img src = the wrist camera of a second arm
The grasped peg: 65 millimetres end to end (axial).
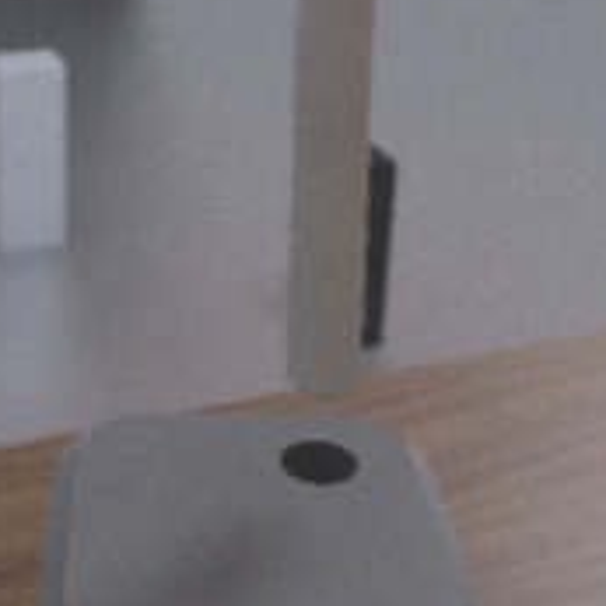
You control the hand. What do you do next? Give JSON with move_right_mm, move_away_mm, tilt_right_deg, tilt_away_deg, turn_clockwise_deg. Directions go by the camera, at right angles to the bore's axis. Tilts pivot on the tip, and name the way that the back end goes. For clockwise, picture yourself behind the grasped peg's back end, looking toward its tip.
{"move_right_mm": 0.0, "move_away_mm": 0.0, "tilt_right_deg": 0, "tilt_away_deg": 0, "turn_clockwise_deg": 0}
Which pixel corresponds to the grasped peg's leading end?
(321, 382)
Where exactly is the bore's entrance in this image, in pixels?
(318, 462)
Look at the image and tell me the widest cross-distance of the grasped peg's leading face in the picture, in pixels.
55
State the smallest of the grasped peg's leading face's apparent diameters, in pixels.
27
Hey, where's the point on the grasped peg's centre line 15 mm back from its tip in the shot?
(328, 198)
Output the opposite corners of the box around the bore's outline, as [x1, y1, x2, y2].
[279, 440, 358, 484]
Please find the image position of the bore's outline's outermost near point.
(317, 484)
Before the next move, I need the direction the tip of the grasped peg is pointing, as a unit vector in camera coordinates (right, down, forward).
[0.00, 0.98, 0.21]
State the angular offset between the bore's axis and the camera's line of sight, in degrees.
58.4
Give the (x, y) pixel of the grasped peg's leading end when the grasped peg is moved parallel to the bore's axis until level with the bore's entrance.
(318, 462)
